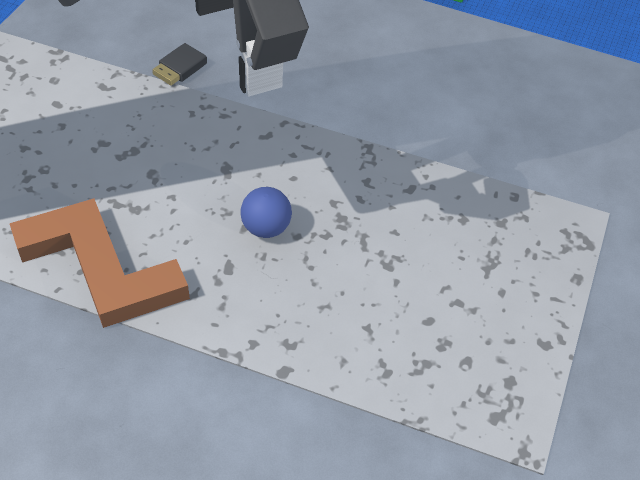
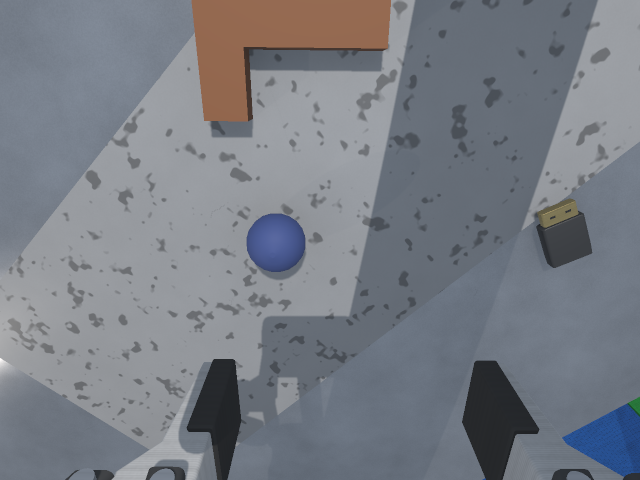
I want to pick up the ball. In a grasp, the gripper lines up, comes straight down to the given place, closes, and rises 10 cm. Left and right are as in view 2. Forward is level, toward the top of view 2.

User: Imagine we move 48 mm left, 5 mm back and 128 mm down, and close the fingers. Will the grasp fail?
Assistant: No
